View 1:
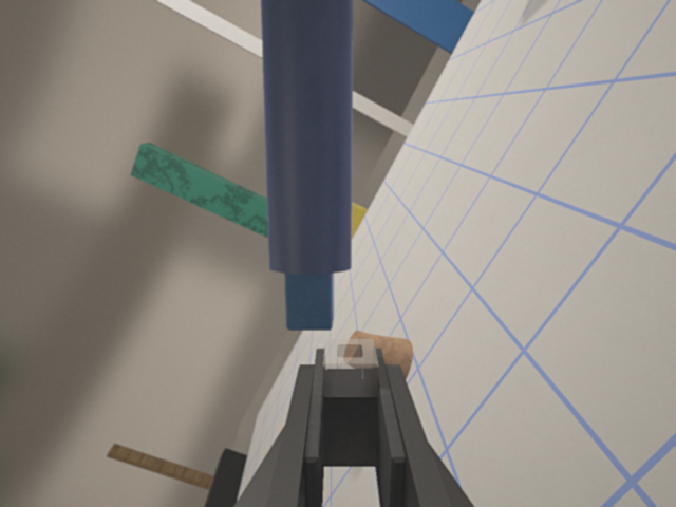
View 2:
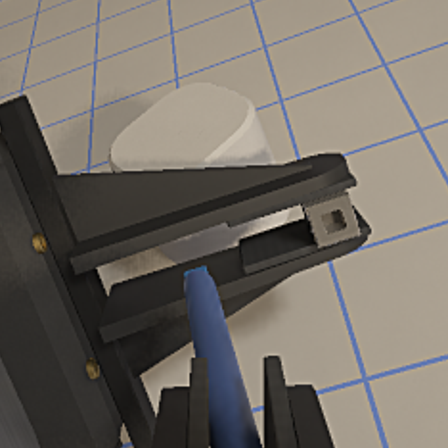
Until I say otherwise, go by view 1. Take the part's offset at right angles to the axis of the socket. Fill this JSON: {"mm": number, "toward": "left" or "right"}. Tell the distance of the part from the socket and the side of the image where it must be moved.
{"mm": 5, "toward": "right"}
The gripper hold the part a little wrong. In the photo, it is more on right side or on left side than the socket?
Left side
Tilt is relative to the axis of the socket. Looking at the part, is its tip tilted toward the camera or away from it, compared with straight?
toward
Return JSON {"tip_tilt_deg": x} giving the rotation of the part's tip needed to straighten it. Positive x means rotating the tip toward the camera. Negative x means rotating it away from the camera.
{"tip_tilt_deg": -6}
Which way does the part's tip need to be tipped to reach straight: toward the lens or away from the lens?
Away from the lens, by 6°.
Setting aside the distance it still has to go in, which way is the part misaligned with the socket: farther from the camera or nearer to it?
Nearer
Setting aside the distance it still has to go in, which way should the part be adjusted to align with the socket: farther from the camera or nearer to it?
Farther
